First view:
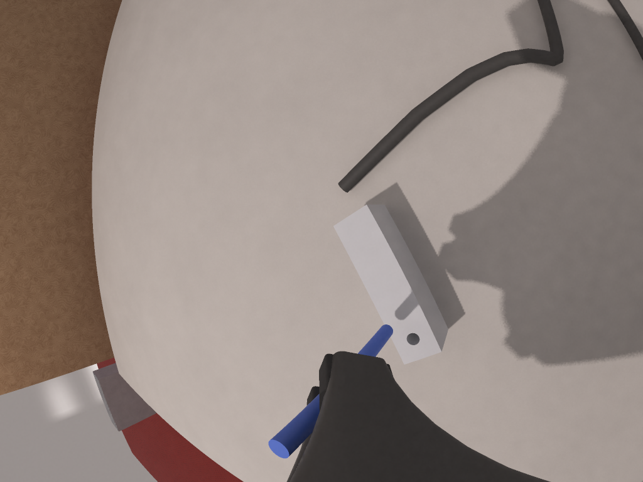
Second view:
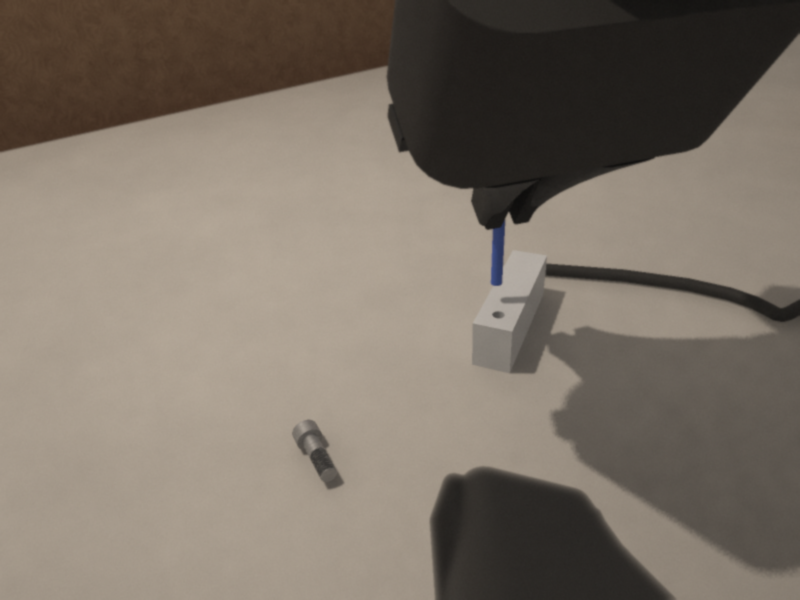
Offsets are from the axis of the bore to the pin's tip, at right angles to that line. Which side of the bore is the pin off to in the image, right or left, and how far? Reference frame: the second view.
Left, 1 mm
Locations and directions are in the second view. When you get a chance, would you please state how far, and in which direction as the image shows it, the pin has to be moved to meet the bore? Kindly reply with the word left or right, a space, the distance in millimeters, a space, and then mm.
right 1 mm
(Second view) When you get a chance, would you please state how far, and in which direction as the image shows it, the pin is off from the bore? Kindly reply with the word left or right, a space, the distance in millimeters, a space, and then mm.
left 1 mm
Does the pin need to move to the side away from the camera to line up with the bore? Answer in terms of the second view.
No
